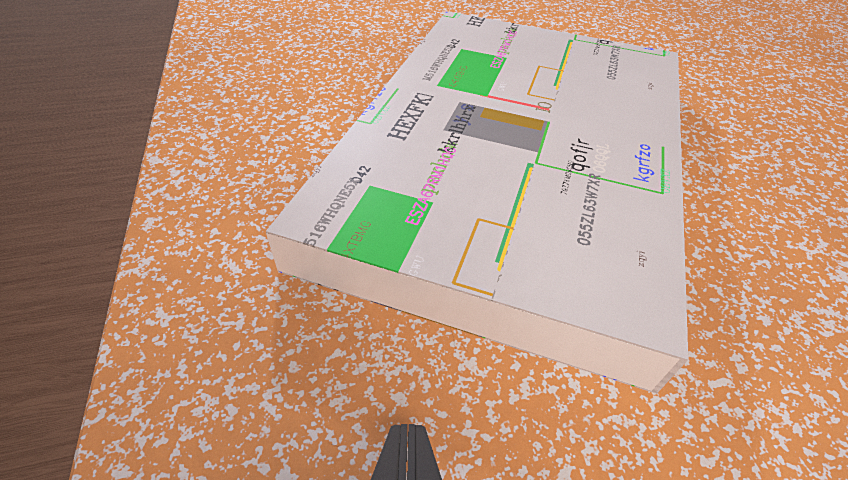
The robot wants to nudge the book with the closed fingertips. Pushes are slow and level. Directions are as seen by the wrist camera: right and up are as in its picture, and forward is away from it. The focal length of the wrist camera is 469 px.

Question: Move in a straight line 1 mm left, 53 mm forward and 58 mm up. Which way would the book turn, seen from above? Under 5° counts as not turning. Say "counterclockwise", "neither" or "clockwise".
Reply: clockwise

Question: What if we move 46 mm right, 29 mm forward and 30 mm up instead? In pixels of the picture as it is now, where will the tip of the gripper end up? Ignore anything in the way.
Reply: [539, 316]

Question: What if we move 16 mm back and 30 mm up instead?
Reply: [405, 345]
